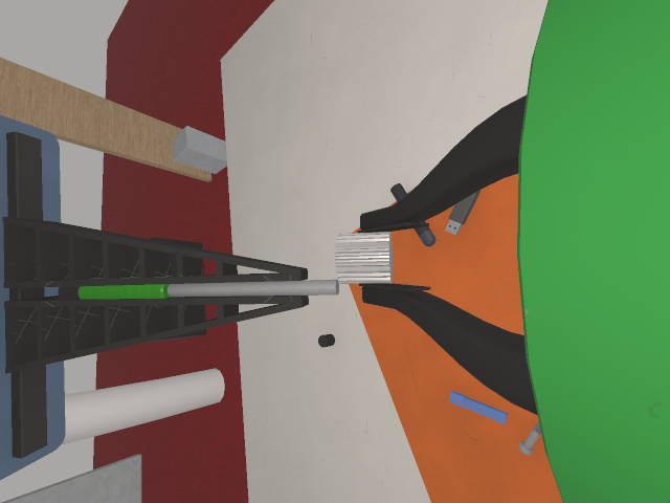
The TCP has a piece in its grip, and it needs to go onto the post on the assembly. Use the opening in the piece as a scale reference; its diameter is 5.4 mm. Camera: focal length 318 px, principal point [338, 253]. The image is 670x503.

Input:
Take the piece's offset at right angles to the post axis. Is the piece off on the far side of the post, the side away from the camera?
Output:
Yes
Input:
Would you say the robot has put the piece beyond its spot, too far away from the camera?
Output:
Yes
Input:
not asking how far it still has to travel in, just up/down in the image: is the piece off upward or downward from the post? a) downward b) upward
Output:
b
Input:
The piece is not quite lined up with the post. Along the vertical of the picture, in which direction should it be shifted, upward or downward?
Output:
Downward
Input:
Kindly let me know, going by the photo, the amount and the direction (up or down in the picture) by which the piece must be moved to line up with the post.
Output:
Down, 10 mm
